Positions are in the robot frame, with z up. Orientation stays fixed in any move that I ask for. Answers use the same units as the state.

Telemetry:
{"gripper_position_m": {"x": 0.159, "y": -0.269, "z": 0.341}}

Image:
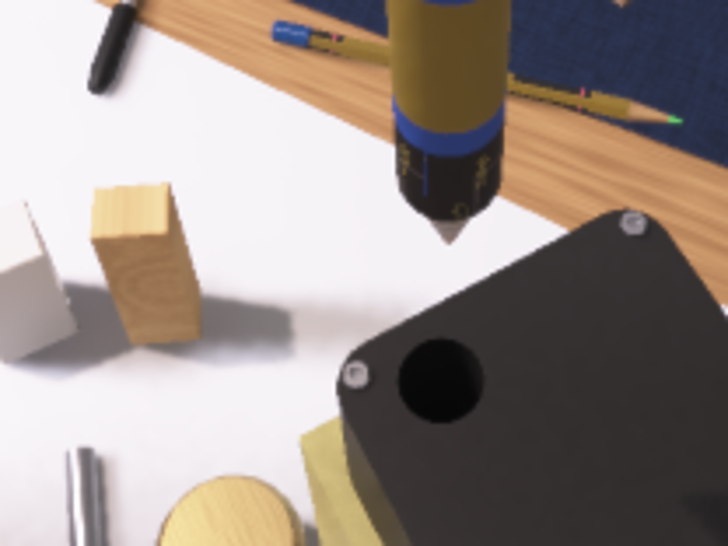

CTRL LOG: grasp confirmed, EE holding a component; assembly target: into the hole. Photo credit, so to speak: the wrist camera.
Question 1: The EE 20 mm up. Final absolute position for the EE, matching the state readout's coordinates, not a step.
{"x": 0.159, "y": -0.269, "z": 0.361}
